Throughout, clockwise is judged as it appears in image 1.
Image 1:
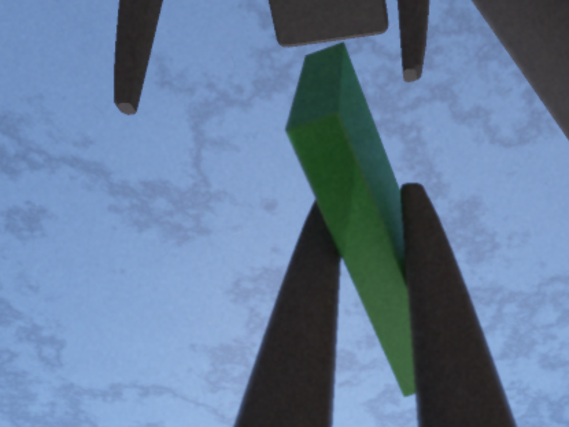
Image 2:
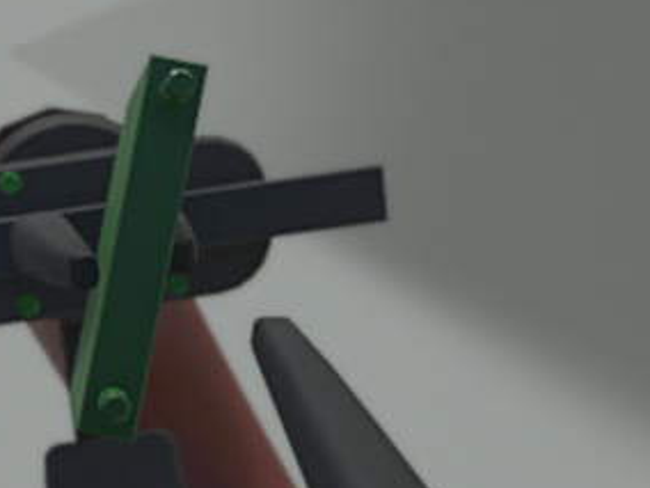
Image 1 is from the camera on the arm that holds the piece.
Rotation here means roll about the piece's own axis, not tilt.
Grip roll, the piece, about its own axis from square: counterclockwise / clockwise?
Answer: Counterclockwise
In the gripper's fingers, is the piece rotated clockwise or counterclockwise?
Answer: Counterclockwise
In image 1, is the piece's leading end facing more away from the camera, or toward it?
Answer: Away
